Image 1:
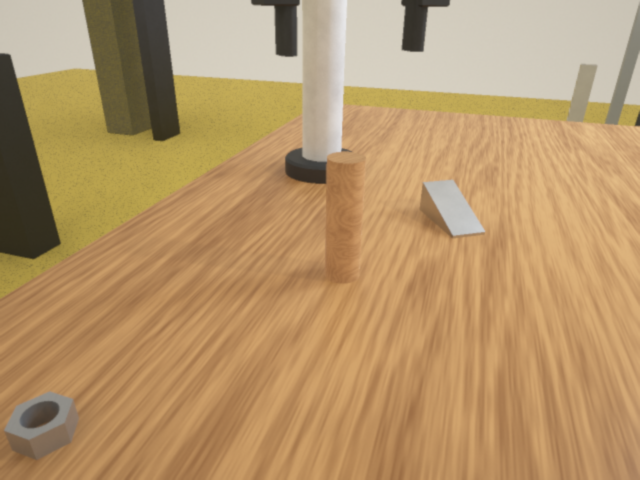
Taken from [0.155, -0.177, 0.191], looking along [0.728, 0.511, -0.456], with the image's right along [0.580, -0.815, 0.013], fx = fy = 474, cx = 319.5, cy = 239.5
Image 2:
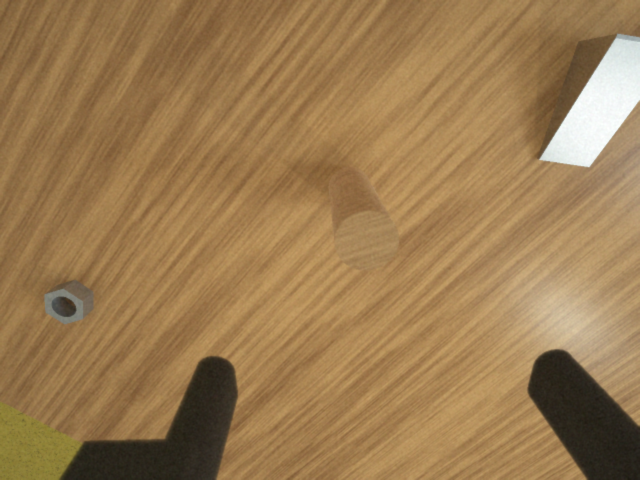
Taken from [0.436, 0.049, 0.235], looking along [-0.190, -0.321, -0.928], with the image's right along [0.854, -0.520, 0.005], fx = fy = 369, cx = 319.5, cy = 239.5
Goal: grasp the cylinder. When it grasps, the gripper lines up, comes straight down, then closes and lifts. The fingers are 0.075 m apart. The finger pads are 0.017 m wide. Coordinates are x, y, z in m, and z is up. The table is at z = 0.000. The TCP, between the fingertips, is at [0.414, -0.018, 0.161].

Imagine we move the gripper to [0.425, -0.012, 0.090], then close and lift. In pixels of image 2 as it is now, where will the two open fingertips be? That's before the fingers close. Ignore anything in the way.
[283, 240] and [460, 236]

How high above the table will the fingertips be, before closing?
0.090 m

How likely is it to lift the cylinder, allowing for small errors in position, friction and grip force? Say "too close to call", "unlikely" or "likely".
likely
